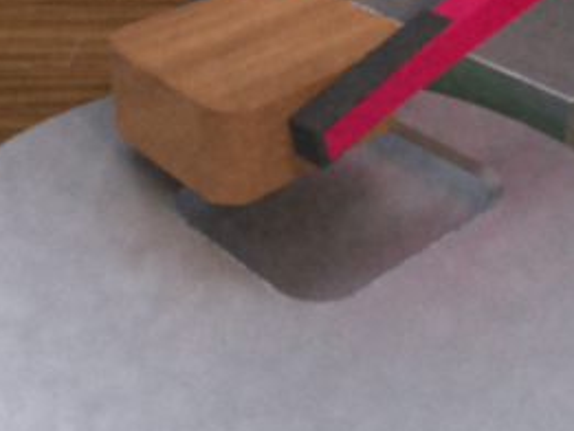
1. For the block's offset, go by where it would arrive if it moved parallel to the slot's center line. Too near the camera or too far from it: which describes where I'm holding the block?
Too far from it.
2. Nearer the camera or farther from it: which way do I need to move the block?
Nearer the camera.
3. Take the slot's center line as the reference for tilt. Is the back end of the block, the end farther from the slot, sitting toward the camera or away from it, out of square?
Toward the camera
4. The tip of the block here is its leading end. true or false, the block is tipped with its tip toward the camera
false
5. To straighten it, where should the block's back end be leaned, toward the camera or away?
It should be leaned away from the camera.
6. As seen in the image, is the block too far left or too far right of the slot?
Too far left
